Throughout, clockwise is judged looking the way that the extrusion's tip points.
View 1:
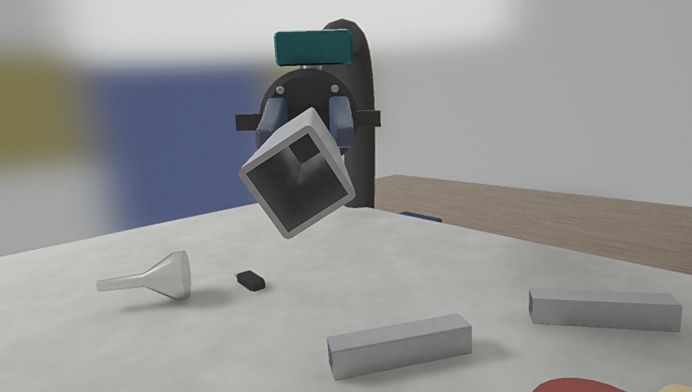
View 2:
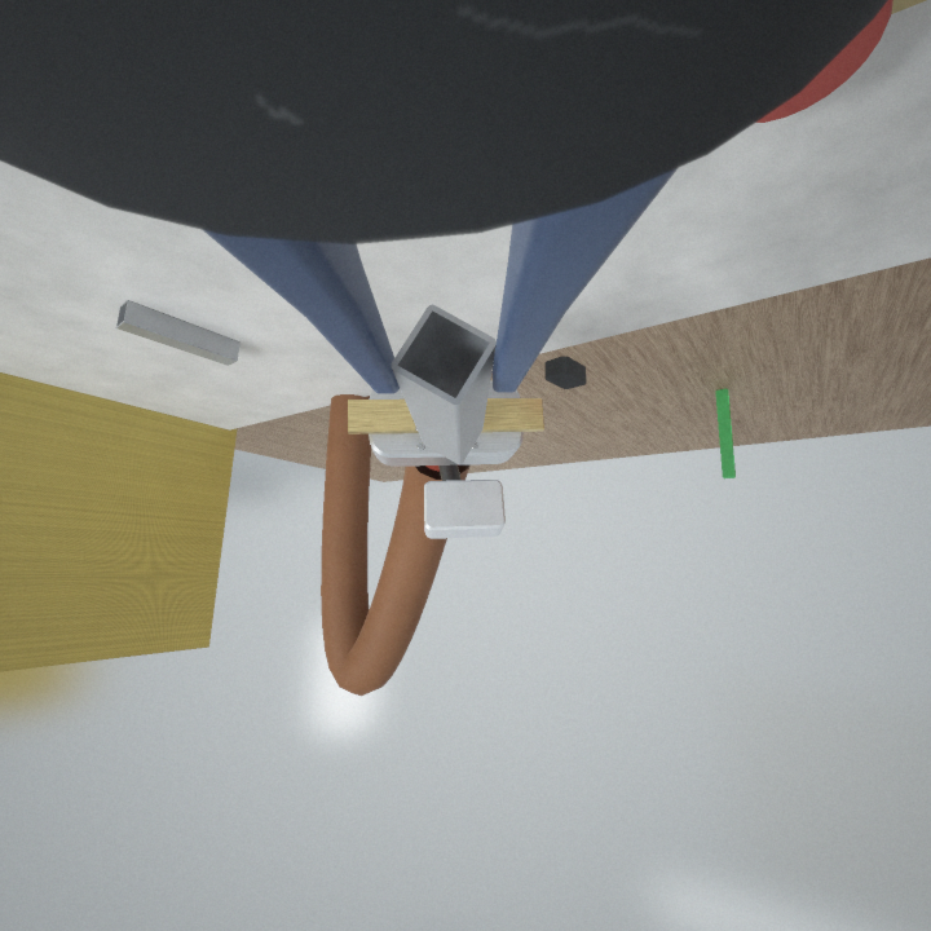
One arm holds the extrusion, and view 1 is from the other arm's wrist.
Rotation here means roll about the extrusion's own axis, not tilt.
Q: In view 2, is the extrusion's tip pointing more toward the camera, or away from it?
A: away
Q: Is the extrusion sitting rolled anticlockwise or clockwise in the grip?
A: clockwise
